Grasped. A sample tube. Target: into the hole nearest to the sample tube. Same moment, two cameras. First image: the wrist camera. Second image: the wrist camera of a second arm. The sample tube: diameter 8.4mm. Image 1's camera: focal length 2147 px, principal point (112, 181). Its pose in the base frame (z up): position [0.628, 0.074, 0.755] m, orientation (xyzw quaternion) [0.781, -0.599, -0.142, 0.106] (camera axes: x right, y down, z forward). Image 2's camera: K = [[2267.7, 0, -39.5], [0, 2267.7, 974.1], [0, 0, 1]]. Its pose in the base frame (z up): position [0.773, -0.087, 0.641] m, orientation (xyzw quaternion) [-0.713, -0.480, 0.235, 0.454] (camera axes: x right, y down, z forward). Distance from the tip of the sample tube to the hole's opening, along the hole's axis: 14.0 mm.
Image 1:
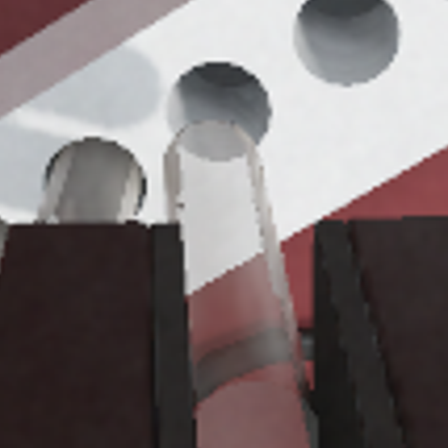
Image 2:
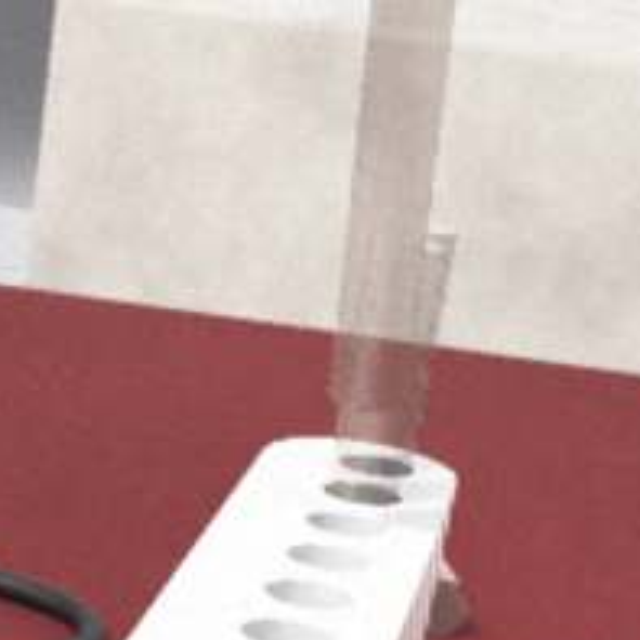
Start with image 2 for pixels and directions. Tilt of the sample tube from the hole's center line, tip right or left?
right
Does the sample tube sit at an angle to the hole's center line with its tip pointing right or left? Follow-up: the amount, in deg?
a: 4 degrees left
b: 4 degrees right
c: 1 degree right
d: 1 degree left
b
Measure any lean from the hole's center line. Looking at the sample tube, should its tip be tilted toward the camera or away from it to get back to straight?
toward
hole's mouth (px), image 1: (218, 111)
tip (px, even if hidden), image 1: (211, 162)
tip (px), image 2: (367, 402)
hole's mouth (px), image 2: (345, 524)
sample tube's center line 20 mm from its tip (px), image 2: (388, 218)
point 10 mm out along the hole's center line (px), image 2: (361, 438)
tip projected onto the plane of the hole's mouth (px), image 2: (344, 524)
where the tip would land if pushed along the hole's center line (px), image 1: (219, 112)
